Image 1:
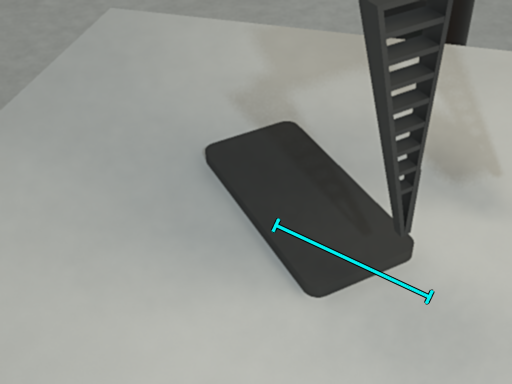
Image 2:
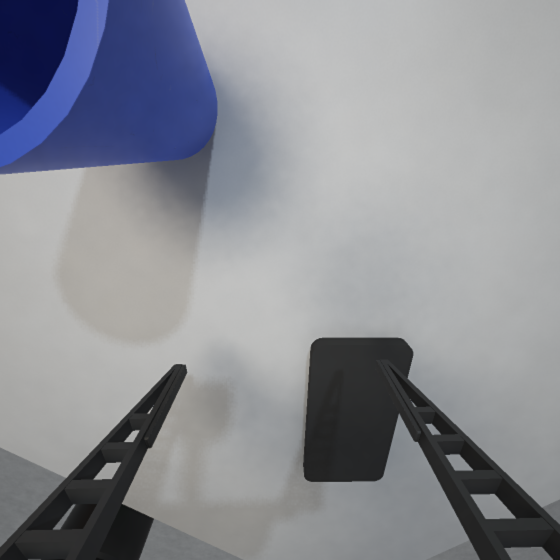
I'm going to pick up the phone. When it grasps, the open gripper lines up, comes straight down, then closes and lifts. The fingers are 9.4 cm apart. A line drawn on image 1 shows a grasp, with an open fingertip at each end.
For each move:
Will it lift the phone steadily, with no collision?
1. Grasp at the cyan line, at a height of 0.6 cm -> No
